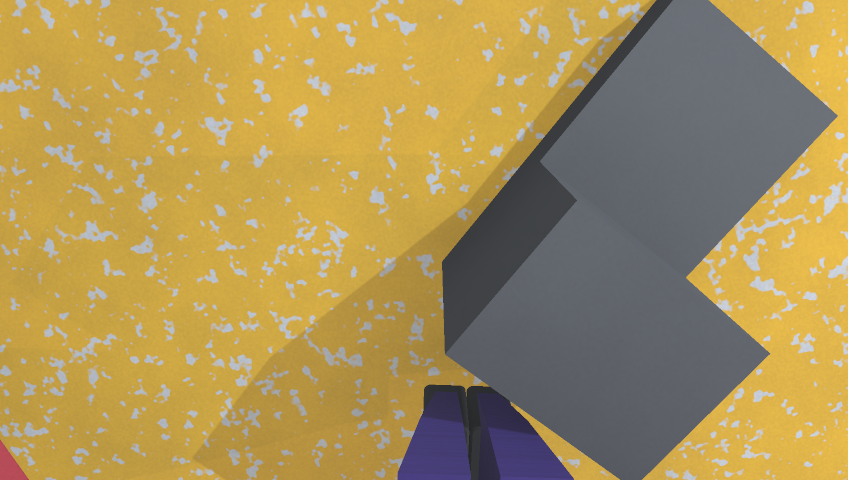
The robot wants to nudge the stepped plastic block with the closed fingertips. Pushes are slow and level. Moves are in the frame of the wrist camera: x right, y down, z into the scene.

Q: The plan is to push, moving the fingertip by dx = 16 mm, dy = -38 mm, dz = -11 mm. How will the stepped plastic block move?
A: It slides, and turns clockwise by about 15° (seen from above).

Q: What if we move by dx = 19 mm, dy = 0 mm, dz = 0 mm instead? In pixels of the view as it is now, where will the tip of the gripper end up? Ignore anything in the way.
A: (541, 413)

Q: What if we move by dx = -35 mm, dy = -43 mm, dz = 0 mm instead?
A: (325, 243)

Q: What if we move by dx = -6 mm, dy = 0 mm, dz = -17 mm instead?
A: (444, 433)

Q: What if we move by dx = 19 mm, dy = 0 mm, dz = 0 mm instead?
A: (542, 413)
